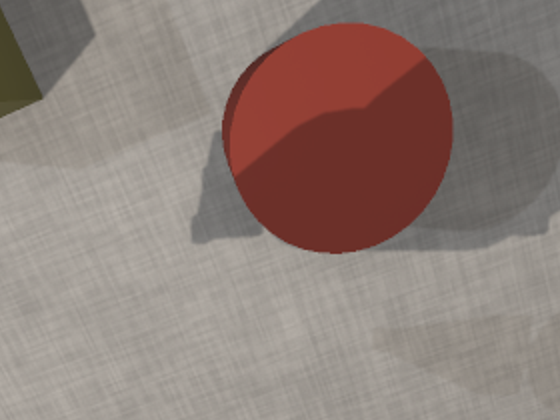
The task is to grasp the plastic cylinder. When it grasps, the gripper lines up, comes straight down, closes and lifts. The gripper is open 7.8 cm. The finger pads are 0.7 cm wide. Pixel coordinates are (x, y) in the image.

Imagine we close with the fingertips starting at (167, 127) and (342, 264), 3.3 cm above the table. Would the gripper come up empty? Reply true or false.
true
